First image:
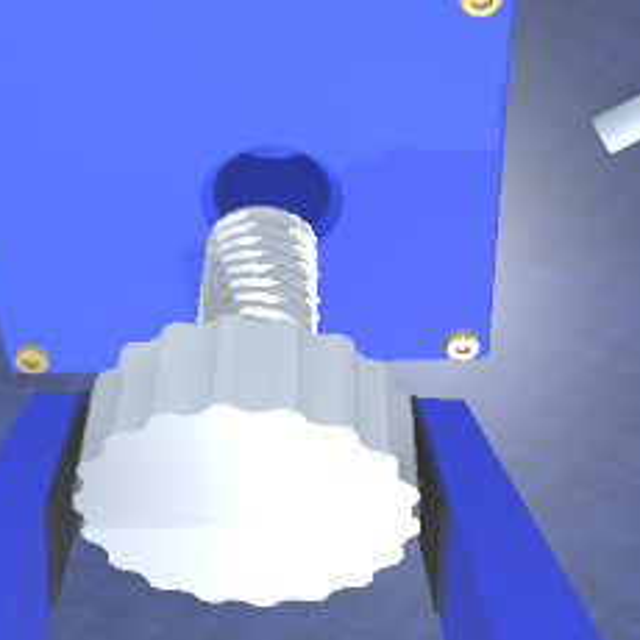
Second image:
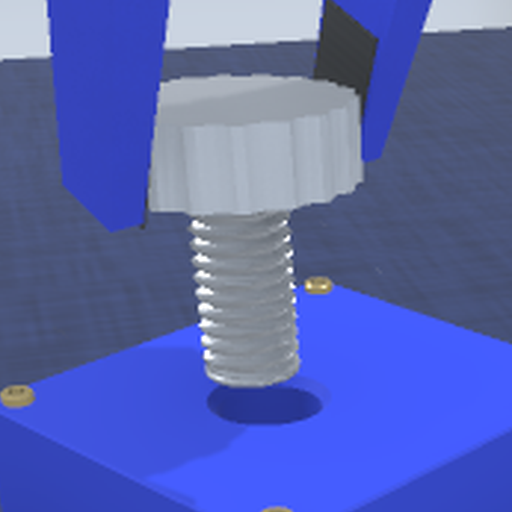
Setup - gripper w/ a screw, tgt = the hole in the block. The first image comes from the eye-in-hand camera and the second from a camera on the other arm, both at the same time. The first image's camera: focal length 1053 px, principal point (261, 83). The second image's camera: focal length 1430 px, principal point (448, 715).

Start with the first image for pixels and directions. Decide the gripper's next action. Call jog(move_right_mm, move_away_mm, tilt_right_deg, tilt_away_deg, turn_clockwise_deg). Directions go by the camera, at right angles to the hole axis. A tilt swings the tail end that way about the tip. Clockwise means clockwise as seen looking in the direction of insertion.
jog(1.5, -7.0, 1, -3, 0)
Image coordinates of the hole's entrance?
(271, 201)
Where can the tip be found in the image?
(262, 244)
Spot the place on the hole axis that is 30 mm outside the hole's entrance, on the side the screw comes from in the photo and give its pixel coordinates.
(269, 329)
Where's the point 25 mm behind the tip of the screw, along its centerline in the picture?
(255, 356)
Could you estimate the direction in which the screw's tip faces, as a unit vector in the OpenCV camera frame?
[0.05, -0.59, 0.81]
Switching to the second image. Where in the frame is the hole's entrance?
(269, 398)
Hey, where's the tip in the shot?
(252, 371)
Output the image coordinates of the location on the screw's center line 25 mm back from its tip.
(241, 248)
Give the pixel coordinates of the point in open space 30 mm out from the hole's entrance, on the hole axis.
(257, 251)
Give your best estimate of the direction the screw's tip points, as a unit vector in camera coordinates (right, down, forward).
[0.01, 0.83, 0.56]
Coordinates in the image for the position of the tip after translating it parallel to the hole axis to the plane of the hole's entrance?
(254, 386)
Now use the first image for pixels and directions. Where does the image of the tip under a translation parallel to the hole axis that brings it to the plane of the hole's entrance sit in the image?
(262, 231)
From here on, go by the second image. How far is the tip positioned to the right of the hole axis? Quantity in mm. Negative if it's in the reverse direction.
-3
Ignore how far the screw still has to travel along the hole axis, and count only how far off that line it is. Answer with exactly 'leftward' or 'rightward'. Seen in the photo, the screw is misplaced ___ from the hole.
leftward
